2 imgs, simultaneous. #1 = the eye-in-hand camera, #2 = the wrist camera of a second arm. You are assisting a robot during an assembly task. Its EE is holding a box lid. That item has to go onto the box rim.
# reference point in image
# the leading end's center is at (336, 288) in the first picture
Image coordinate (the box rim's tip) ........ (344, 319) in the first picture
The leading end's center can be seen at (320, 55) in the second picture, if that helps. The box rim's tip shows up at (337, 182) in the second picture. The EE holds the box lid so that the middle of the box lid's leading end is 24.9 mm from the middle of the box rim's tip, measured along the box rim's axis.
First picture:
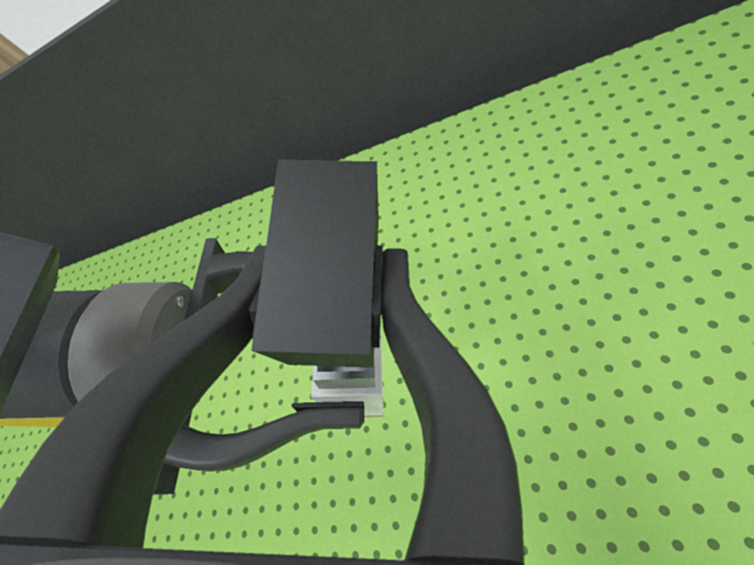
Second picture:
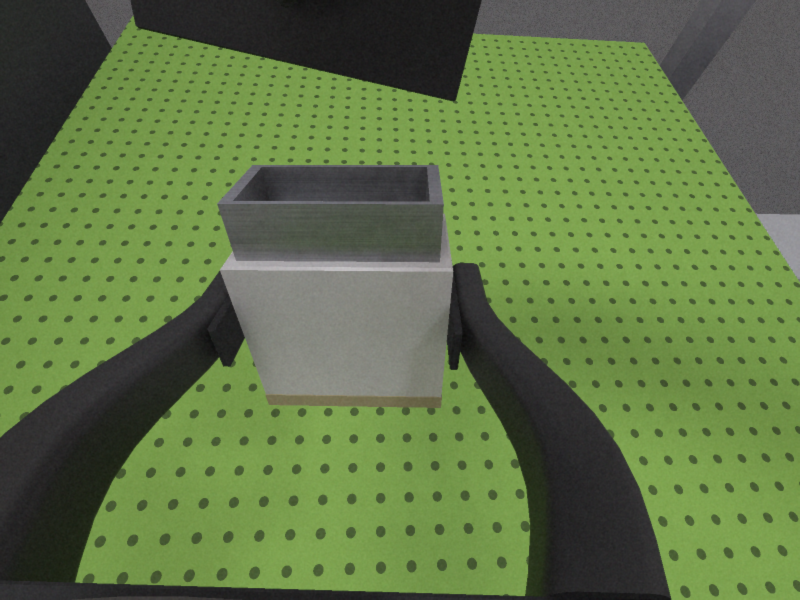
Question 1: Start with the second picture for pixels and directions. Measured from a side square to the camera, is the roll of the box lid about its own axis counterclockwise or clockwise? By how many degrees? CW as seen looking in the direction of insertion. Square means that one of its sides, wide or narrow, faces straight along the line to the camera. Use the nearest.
clockwise, 14°
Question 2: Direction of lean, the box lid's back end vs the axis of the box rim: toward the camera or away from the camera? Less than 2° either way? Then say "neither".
toward
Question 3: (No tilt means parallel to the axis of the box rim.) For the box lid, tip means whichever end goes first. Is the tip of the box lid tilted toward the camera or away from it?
away
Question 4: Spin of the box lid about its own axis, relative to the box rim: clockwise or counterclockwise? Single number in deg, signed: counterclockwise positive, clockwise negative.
-3
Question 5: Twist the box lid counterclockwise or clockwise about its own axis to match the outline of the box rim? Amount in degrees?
counterclockwise, 3°
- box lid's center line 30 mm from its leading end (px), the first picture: (322, 254)
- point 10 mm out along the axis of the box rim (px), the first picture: (342, 308)
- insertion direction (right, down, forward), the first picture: [0.02, 0.49, 0.87]
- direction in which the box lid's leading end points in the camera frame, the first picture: [0.02, 0.31, 0.95]
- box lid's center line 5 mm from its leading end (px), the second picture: (321, 23)
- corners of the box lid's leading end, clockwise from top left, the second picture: (136, 28), (215, 19), (452, 75), (455, 102)
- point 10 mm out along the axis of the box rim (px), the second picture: (332, 137)
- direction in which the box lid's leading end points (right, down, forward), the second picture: [-0.19, 0.76, 0.63]
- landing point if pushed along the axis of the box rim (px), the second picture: (335, 183)
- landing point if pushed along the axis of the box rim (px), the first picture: (343, 318)
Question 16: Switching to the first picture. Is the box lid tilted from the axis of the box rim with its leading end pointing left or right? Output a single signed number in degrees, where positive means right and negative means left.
3
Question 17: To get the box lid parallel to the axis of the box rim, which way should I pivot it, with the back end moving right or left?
right
